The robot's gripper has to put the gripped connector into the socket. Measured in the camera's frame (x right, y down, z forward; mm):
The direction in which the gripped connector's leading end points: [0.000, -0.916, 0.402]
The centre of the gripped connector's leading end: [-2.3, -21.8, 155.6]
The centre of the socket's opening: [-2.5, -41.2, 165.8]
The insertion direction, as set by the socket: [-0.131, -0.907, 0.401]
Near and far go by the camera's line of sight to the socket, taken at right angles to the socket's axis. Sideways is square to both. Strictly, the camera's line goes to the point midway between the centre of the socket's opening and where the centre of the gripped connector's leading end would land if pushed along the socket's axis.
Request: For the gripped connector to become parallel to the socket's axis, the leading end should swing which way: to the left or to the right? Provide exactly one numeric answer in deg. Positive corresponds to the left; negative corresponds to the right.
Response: 8
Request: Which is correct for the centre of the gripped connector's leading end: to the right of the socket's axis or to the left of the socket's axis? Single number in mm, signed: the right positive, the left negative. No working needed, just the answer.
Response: -3
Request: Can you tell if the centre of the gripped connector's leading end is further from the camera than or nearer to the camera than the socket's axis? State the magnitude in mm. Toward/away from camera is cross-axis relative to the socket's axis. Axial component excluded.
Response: nearer, 2 mm
